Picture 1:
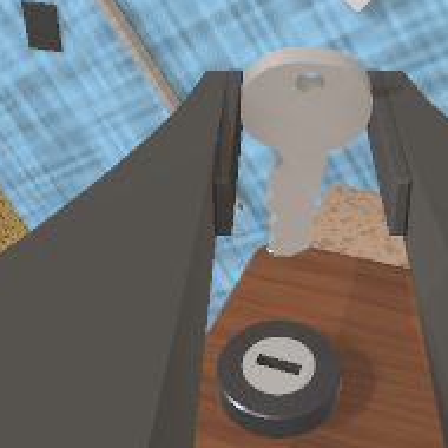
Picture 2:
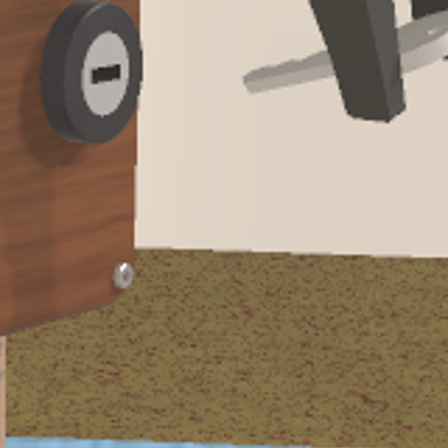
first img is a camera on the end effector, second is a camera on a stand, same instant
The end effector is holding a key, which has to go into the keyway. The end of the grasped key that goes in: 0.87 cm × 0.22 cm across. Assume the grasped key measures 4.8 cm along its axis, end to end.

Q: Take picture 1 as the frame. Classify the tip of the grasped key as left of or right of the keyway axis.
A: Right

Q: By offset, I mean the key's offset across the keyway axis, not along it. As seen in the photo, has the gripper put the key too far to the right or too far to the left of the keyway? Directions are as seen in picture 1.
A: It has put it too far to the right.

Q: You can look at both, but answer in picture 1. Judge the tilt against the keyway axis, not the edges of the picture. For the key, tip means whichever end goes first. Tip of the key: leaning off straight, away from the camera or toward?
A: Away

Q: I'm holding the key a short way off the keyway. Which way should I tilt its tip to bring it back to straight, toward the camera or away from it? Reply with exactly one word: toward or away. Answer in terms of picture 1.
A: toward

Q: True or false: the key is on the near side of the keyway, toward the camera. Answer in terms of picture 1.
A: True

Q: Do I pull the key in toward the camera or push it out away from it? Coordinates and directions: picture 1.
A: Push it out away from the camera, 2.6 mm.

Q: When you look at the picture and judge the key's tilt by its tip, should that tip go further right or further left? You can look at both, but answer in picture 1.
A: The tip should go further right.

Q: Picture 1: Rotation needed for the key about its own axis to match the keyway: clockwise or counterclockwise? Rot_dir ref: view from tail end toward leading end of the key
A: Clockwise

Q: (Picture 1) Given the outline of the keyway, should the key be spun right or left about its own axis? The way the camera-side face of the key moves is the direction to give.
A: Left
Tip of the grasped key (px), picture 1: (282, 250)
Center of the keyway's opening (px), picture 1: (278, 364)
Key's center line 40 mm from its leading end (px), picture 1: (306, 95)
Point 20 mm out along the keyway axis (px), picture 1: (278, 287)
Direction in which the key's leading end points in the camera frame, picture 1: [-0.08, 0.71, 0.70]
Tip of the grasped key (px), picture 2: (248, 80)
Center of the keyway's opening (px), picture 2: (105, 74)
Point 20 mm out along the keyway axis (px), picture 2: (199, 85)
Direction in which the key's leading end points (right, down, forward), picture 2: [-0.71, 0.01, 0.71]
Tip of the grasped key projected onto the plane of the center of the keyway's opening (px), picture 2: (101, 62)
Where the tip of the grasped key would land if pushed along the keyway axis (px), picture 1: (282, 375)

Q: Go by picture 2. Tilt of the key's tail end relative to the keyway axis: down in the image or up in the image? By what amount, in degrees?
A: Up, 13.7°

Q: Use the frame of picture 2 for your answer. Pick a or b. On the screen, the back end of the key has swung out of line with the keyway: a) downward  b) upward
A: b

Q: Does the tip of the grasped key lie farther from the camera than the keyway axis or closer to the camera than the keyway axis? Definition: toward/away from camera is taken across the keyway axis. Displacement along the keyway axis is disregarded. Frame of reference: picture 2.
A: Closer
